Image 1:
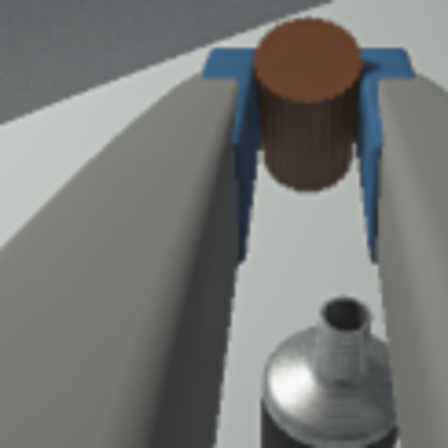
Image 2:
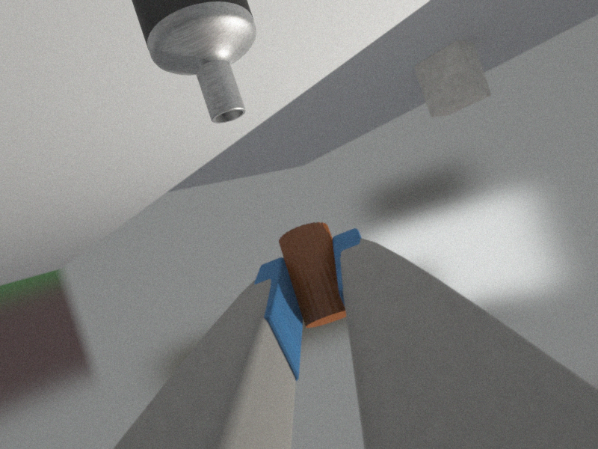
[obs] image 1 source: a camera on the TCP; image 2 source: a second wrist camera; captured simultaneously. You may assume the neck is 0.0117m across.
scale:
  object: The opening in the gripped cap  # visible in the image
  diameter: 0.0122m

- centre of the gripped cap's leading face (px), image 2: [303, 234]
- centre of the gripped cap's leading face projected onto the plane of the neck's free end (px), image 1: [295, 312]
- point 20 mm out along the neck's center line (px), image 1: [354, 251]
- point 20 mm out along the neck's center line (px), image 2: [248, 174]

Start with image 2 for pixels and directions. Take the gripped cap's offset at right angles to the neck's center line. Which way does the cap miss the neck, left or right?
right

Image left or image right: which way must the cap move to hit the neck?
Image left
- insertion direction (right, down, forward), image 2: [-0.32, -0.95, 0.01]
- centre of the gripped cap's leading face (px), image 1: [307, 153]
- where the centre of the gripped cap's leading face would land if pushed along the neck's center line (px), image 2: [259, 104]
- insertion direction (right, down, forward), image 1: [-0.06, 0.76, 0.64]
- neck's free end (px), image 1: [345, 315]
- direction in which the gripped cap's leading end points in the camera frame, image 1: [-0.01, 0.49, 0.87]
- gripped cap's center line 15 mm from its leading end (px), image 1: [308, 106]
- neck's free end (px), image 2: [228, 116]

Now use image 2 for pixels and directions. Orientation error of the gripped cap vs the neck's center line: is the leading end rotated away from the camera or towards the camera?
away

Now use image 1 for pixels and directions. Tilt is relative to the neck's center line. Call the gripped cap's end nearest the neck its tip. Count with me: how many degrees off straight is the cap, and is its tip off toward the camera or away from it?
21 degrees, away from the camera.

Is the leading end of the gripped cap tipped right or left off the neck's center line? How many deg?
1° right
